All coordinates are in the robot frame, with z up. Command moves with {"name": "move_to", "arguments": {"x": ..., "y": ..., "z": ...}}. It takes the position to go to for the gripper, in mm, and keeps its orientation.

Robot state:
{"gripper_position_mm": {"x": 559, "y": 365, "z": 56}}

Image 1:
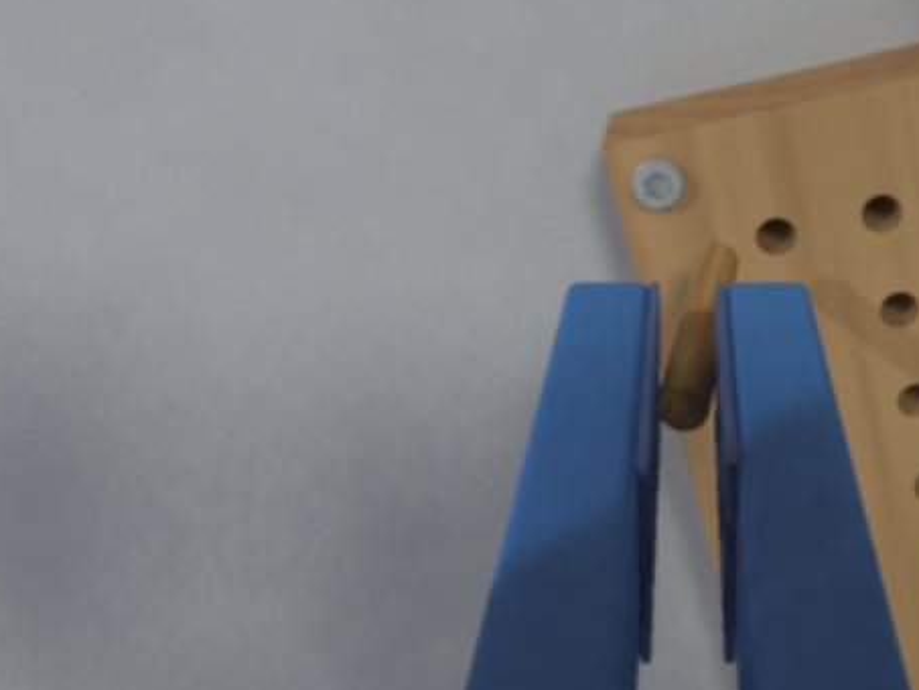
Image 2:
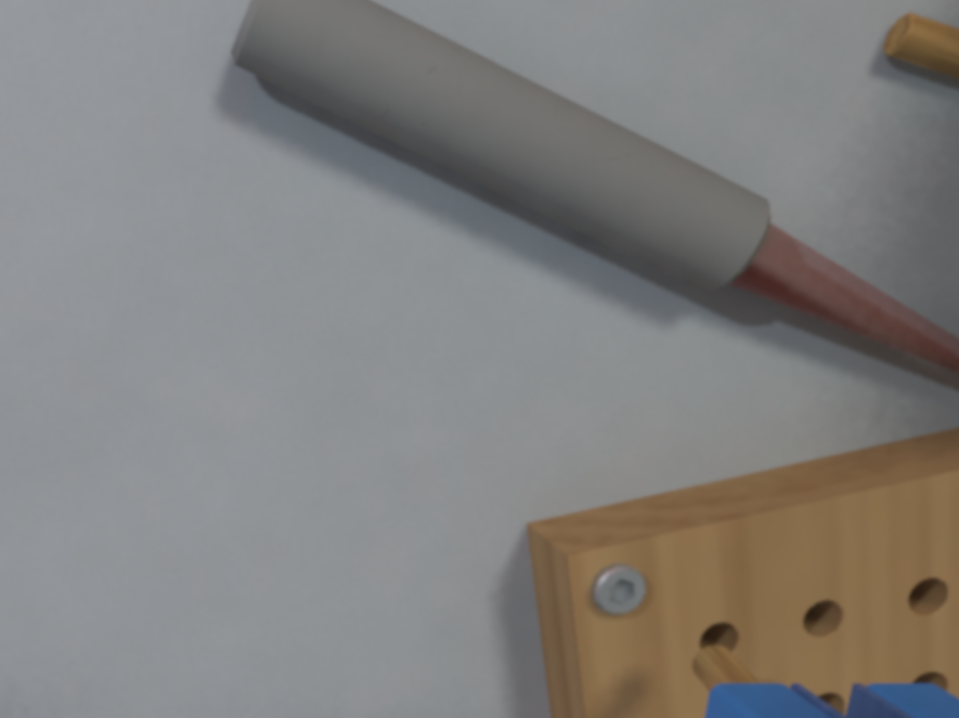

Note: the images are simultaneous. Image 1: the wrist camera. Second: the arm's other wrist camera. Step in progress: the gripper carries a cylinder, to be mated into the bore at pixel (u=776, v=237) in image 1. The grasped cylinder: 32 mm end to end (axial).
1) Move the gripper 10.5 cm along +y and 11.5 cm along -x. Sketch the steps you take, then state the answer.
Now at {"x": 559, "y": 365, "z": 56}
Move by {"x": -115, "y": 105, "z": 0}
x: 559 - 115 = 444
y: 365 + 105 = 470
z: 56 + 0 = 56
Answer: {"name": "move_to", "arguments": {"x": 444, "y": 470, "z": 56}}
